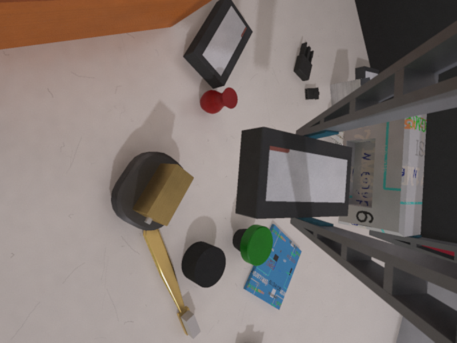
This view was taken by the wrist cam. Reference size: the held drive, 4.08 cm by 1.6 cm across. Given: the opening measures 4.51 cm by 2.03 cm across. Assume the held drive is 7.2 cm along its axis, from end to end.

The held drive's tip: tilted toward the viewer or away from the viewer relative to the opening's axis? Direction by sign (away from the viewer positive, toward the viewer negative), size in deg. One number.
1
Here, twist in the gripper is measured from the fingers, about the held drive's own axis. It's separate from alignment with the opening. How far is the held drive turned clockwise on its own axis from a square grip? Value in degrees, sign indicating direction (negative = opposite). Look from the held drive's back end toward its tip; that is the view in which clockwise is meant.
0
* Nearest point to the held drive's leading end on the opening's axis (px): [336, 170]
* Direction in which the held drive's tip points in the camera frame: [0.82, 0.08, 0.57]
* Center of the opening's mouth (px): [358, 172]
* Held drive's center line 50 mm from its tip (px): [281, 175]
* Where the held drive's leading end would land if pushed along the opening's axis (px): [360, 182]
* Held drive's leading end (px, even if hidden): [338, 181]
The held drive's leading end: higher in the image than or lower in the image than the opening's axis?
Lower
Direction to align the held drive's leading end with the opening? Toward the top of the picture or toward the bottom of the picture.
Up
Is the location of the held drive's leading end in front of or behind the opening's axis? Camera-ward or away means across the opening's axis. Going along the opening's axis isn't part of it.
In front
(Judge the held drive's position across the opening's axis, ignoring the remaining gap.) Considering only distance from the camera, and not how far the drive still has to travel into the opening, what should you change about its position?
Move it farther from the camera
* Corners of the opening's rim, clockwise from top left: [346, 140], [375, 138], [371, 208], [342, 204]
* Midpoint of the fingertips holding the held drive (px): [298, 177]
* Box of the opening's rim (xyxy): [342, 138, 375, 208]
